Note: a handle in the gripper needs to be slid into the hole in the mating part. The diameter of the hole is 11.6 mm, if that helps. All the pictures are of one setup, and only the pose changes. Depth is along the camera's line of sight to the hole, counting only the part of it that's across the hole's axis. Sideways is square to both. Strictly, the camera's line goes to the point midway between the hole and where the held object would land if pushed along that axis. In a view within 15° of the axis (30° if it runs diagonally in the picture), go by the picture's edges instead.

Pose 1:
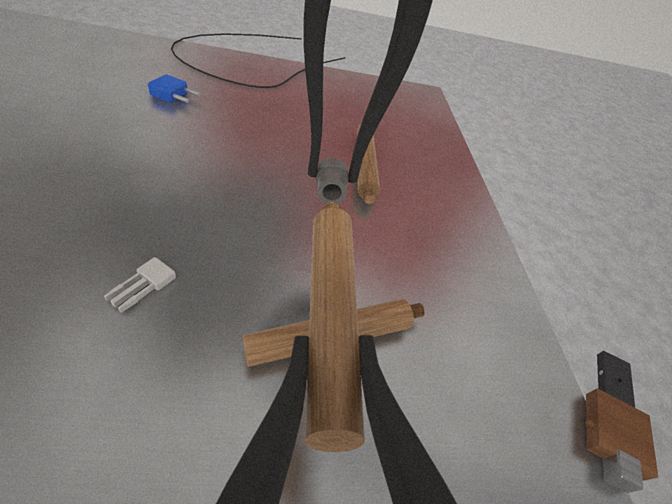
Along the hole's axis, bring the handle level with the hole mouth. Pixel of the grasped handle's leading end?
x=332, y=192

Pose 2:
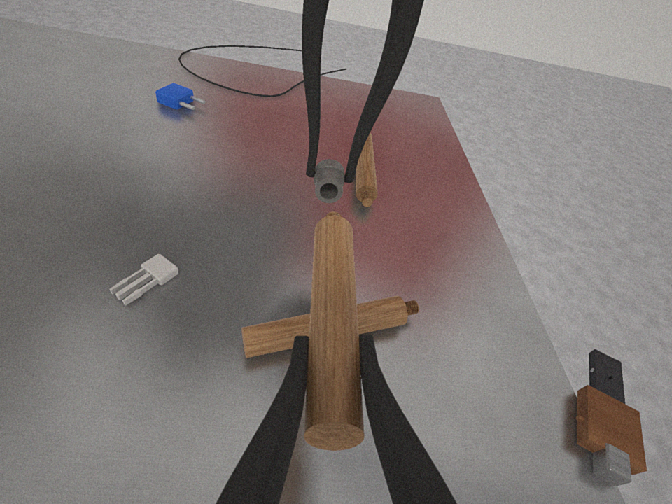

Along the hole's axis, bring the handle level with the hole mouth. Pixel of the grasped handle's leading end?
x=333, y=194

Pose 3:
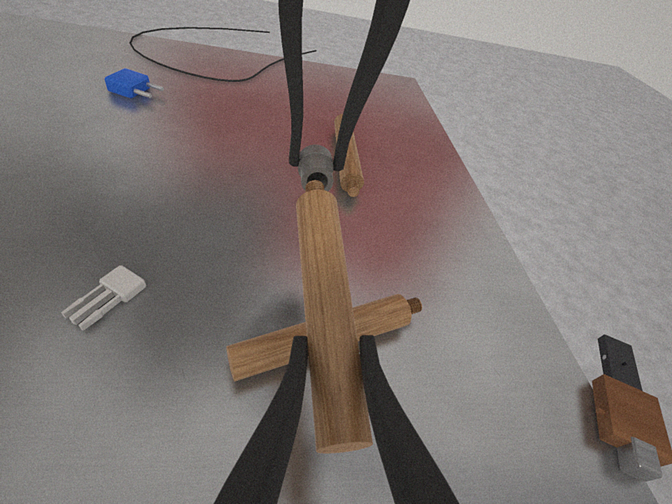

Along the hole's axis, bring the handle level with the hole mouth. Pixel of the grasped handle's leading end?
x=313, y=180

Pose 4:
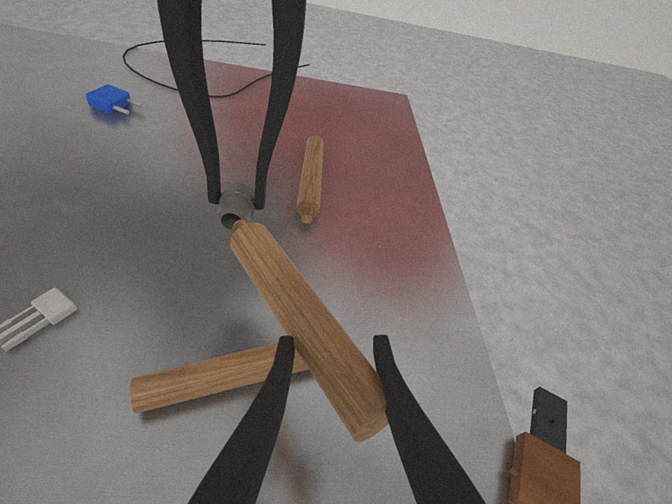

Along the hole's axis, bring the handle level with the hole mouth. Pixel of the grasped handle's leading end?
x=242, y=221

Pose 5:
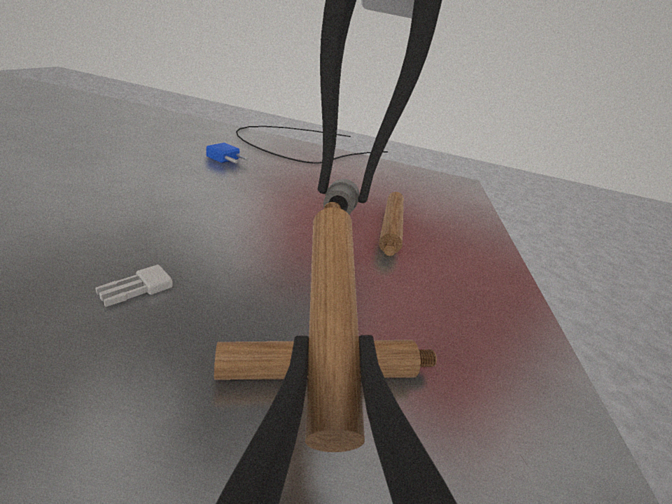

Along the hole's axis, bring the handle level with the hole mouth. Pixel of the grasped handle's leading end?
x=334, y=205

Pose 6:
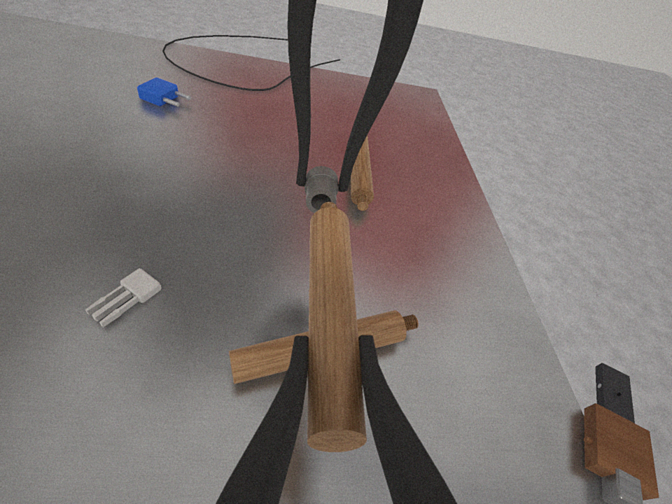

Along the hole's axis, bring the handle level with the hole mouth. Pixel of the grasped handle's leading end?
x=328, y=201

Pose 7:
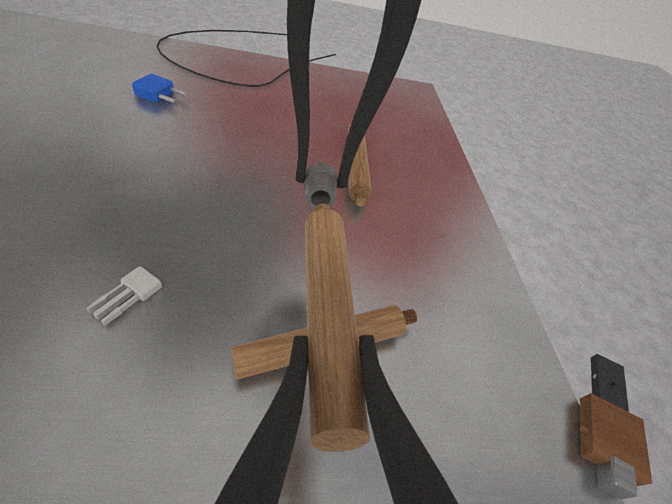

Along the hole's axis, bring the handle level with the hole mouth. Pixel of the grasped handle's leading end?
x=323, y=200

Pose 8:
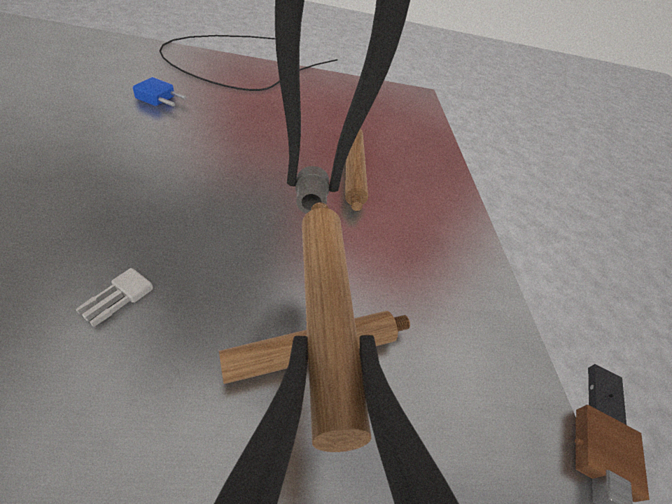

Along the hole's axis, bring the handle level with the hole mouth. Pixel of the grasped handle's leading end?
x=320, y=202
